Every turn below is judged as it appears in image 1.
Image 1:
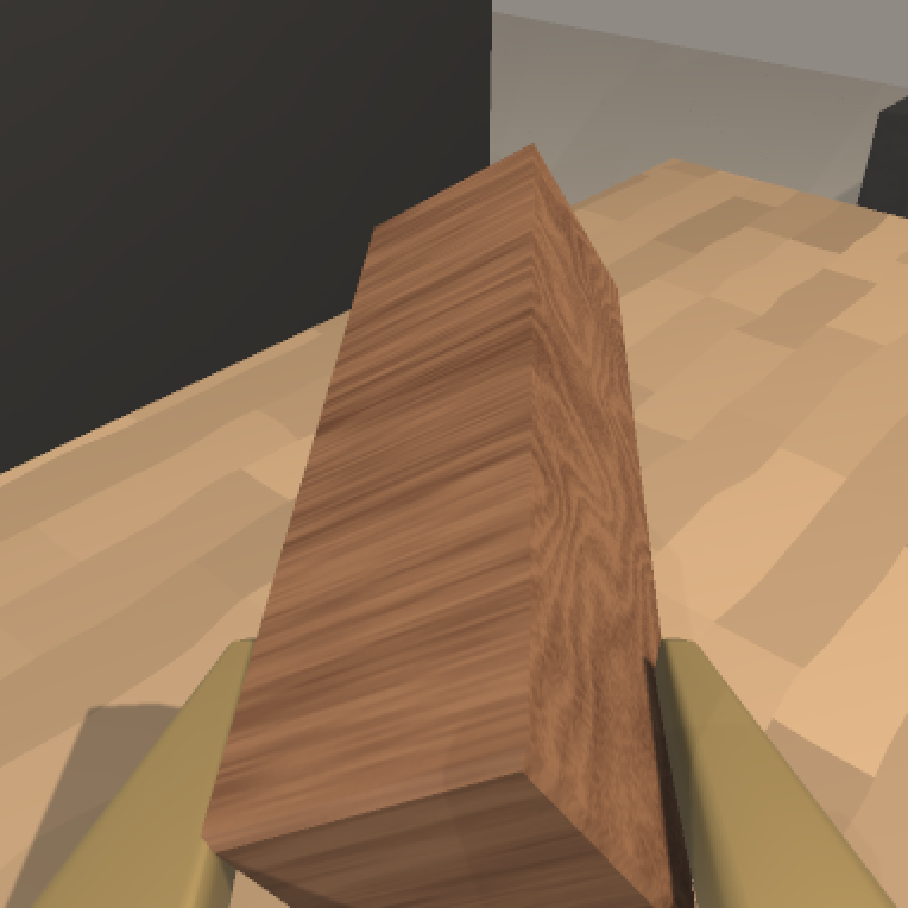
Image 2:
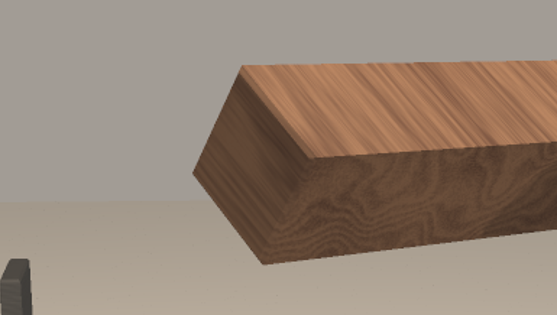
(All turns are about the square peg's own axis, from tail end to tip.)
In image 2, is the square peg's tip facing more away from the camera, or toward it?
Toward
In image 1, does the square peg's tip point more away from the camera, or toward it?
Away
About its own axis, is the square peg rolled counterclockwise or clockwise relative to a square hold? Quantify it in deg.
31° counterclockwise
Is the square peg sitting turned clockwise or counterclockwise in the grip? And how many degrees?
31° counterclockwise
